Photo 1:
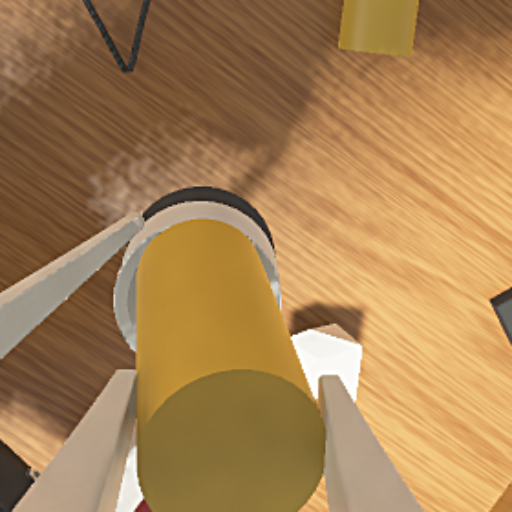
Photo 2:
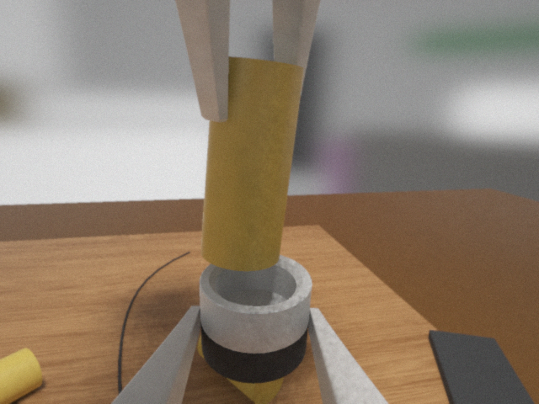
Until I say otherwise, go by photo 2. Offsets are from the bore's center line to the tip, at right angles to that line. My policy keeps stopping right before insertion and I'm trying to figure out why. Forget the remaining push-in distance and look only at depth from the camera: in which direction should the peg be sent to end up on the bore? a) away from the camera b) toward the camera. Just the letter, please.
b

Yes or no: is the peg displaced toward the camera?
No

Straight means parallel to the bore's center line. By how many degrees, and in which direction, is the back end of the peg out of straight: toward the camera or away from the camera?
4°, away from the camera

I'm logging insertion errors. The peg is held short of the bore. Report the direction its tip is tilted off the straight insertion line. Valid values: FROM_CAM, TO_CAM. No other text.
TO_CAM

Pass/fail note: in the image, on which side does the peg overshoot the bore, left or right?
Left

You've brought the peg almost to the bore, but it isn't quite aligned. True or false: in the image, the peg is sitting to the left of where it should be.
True

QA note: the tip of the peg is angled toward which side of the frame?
Left

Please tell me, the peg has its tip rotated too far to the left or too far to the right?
Too far to the left.

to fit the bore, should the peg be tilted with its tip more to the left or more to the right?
right
